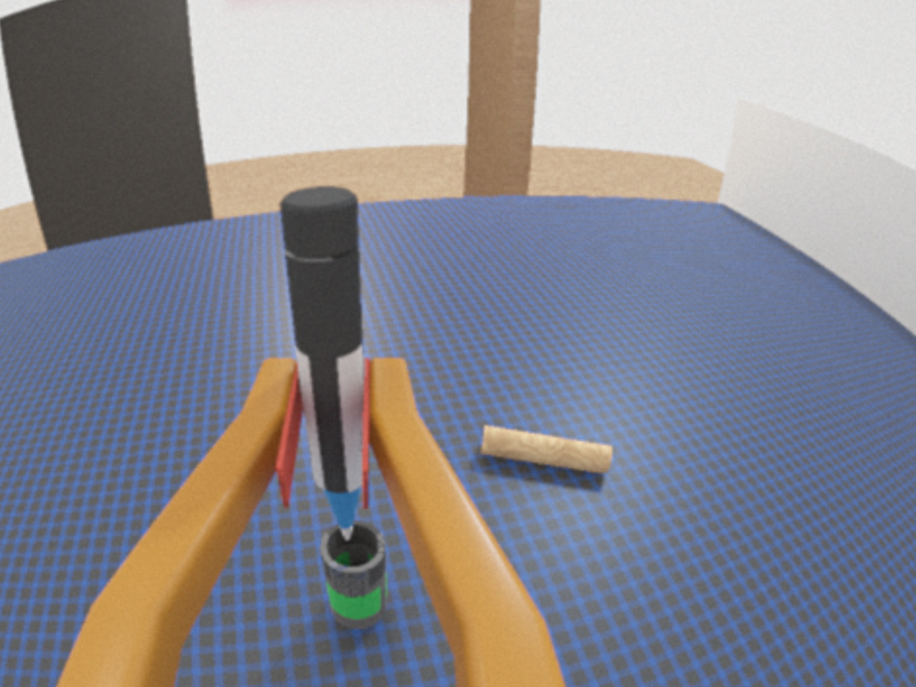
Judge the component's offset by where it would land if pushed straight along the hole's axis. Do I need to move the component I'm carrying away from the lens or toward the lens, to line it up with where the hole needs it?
I need to move it away from the lens.

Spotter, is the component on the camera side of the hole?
Yes

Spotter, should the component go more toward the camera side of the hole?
No

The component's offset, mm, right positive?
-2 mm
